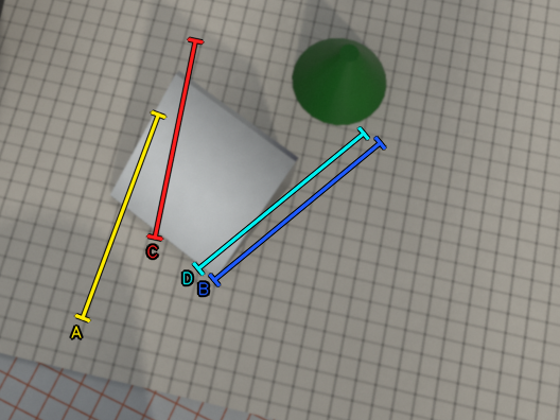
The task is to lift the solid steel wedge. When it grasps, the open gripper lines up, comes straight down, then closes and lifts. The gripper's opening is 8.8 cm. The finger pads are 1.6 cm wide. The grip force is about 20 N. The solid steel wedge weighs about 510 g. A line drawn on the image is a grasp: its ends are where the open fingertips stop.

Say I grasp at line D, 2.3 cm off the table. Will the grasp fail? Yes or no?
Yes
